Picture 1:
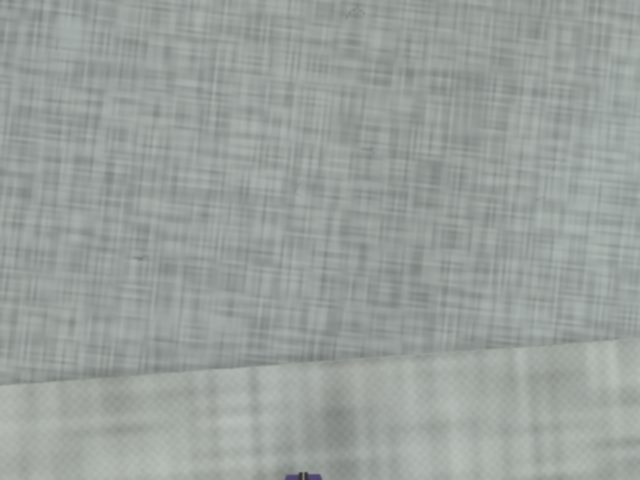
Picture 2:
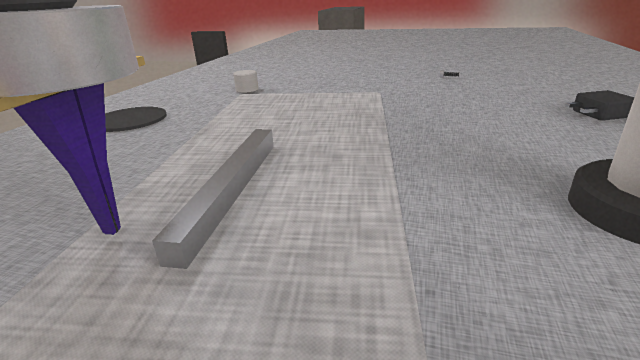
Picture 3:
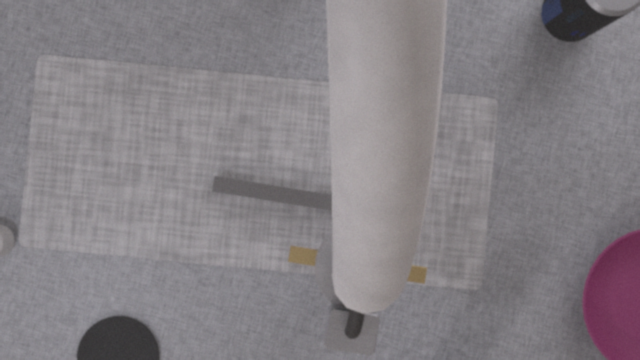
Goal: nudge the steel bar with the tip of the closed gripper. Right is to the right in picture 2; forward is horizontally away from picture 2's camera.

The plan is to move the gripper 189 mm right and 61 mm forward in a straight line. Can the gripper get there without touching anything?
No.
